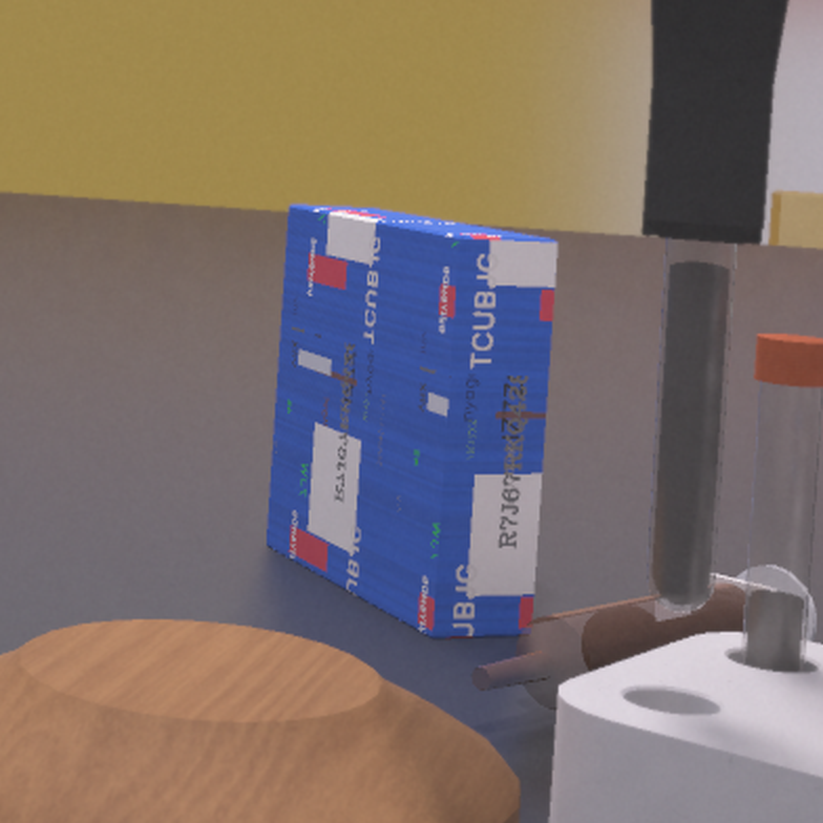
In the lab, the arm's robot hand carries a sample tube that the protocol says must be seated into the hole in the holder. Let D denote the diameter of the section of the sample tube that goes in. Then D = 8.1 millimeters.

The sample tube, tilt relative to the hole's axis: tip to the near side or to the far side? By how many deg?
11 degrees to the far side
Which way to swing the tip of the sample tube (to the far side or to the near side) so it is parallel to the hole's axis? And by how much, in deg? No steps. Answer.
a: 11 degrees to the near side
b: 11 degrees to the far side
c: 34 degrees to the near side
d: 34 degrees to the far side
a
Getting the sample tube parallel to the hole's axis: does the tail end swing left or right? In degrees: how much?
0 degrees
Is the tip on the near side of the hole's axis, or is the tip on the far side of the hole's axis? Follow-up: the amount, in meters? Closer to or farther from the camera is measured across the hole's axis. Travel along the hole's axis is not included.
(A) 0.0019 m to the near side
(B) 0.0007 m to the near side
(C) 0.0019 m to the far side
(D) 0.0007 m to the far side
A
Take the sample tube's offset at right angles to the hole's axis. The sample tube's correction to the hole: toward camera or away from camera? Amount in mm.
Away from camera, 1.9 mm.
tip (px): [678, 608]
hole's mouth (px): [672, 699]
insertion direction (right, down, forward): [-0.07, 1.00, 0.01]
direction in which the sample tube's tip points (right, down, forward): [-0.01, 0.98, 0.19]
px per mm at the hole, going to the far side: 2.1
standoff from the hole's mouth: 0.0116 m
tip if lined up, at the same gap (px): [678, 605]
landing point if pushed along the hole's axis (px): [672, 703]
